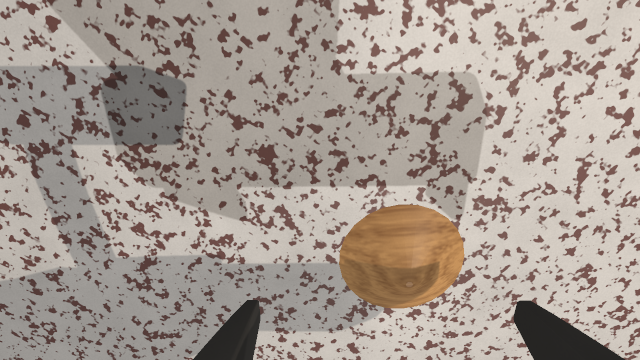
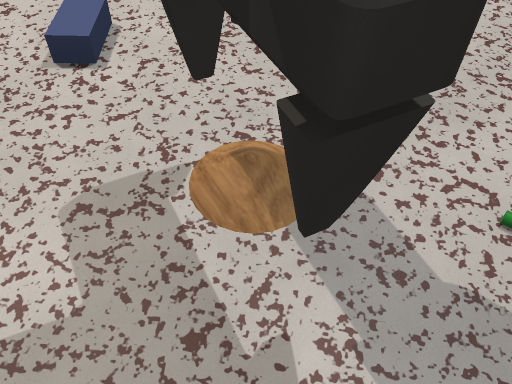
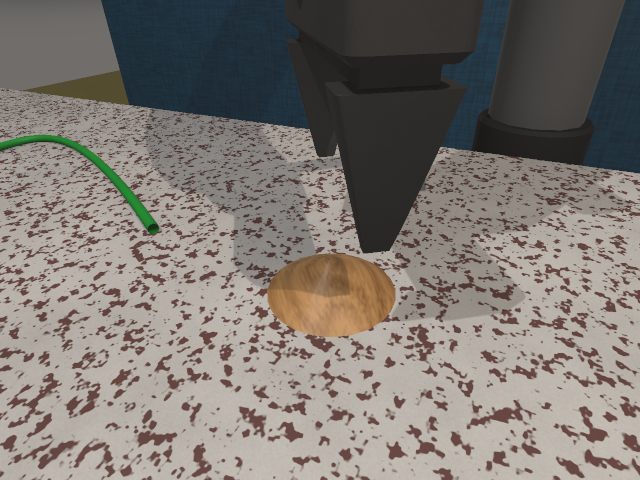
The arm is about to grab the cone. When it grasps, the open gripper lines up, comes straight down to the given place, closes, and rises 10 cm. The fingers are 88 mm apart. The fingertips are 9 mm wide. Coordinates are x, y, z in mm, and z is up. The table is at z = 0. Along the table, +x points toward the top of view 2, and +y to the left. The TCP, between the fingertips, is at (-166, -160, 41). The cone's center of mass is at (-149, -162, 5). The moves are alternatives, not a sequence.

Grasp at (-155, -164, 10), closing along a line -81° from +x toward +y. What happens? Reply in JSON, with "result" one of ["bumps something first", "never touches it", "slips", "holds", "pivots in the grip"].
{"result": "slips"}

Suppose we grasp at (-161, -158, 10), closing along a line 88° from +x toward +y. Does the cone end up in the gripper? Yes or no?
No
